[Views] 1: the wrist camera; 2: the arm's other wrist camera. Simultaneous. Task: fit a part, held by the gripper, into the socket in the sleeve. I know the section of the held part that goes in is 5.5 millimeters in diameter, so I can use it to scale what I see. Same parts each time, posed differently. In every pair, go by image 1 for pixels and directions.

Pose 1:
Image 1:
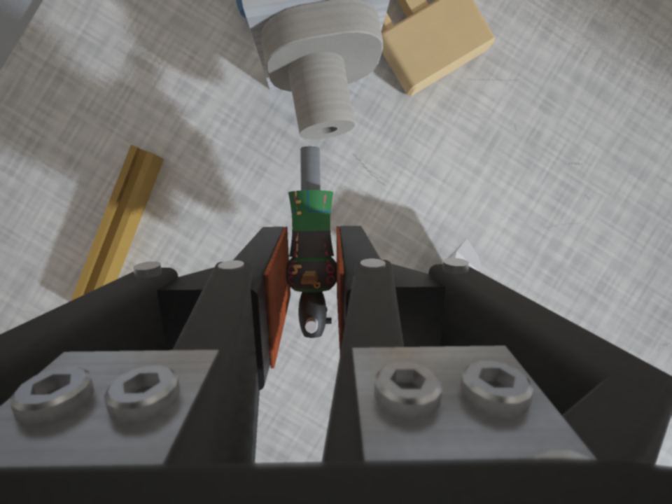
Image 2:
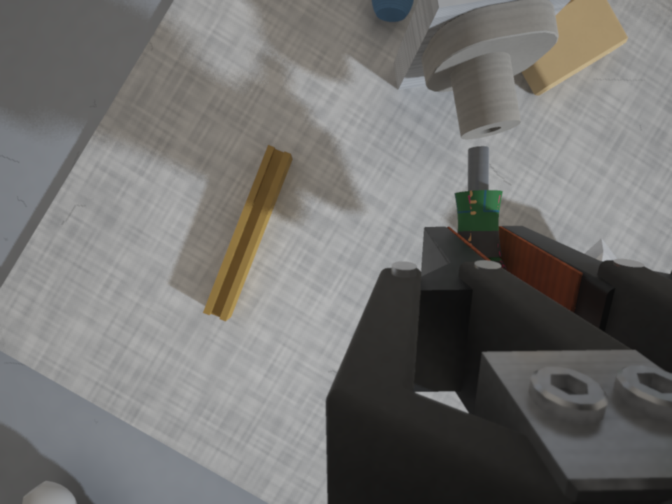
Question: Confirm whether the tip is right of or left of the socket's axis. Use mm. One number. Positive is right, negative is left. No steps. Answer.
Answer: -5.6
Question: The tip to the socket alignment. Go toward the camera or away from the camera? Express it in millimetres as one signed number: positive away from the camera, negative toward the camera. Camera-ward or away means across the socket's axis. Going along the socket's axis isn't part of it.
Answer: 3.8
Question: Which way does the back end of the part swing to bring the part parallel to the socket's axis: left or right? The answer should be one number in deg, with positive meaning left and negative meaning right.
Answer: -10
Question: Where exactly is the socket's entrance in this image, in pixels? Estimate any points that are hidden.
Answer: [327, 130]
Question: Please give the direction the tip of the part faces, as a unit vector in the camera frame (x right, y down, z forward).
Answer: [-0.01, -1.00, -0.05]
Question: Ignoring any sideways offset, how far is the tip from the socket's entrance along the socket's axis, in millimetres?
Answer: 5.0 mm

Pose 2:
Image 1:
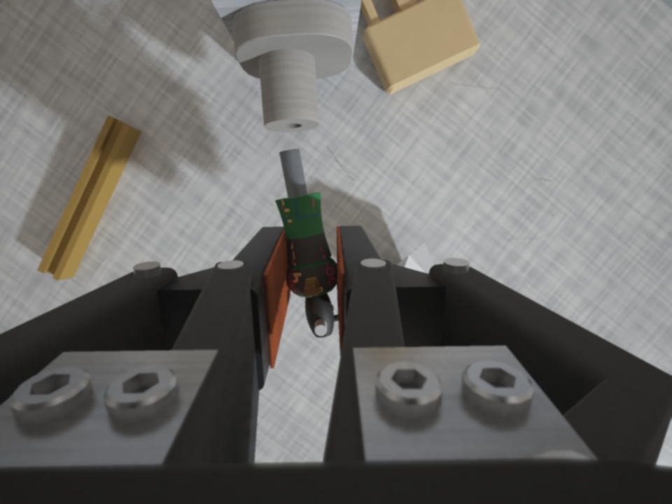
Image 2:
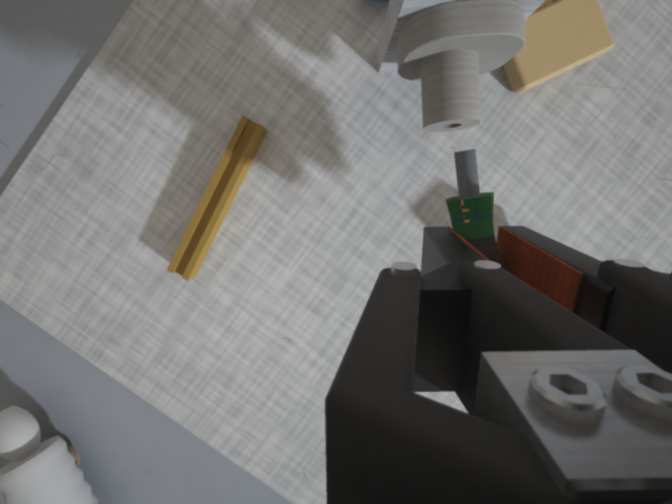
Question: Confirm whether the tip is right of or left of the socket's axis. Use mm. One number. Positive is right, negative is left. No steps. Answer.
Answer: -1.2
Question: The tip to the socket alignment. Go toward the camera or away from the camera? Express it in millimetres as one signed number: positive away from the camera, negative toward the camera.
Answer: 11.0
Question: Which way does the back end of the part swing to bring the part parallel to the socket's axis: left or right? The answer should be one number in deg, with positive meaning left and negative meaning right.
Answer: 6
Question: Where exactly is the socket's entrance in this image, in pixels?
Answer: [291, 126]
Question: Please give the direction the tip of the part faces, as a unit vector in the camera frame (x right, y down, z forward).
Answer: [-0.17, -0.97, -0.19]
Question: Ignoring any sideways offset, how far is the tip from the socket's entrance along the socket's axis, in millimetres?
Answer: 8.8 mm

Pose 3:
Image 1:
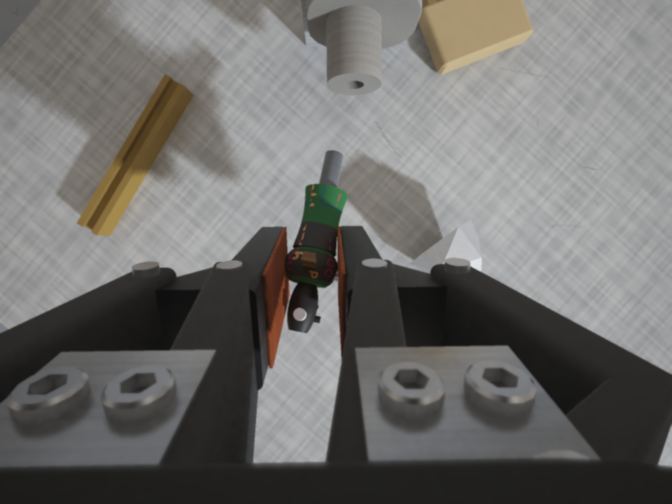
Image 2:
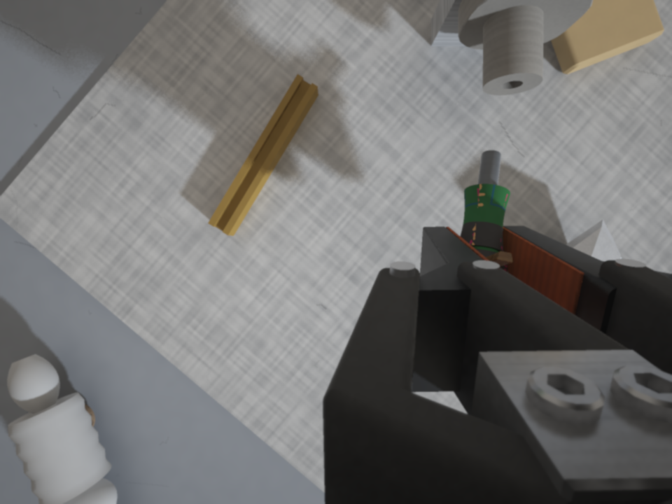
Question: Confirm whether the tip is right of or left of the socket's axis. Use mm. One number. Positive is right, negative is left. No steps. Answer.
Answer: -5.8
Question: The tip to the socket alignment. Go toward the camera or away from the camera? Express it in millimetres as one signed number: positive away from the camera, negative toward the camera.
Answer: 0.0
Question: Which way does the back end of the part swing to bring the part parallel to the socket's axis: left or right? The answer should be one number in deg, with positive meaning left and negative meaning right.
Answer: -11
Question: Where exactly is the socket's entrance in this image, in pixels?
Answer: [353, 84]
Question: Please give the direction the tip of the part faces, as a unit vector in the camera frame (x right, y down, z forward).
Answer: [0.19, -0.96, 0.19]
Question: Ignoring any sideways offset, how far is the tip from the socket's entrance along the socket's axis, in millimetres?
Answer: 20.1 mm

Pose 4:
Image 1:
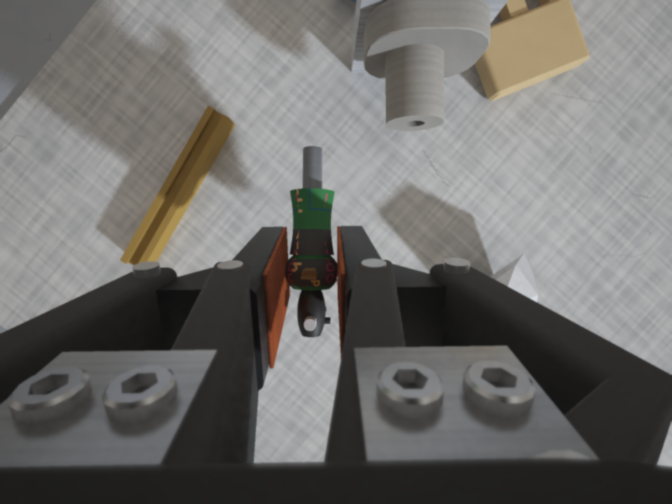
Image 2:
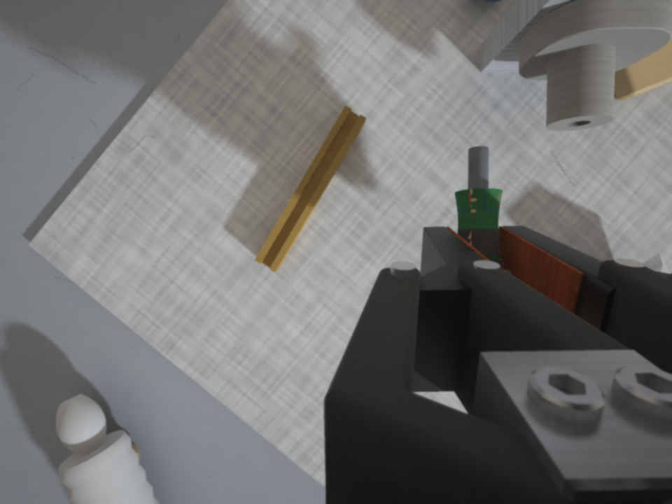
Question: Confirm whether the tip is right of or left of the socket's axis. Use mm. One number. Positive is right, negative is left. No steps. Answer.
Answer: -28.3
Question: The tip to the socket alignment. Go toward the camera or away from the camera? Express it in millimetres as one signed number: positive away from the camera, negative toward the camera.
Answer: 3.7
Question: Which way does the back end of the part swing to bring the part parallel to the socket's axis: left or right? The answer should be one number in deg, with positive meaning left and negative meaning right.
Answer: -1
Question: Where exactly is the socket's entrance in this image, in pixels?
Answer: [414, 123]
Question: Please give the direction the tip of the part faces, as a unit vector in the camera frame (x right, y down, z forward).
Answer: [0.01, -1.00, 0.00]
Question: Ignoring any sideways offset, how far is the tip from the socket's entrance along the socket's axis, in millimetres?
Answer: 6.9 mm
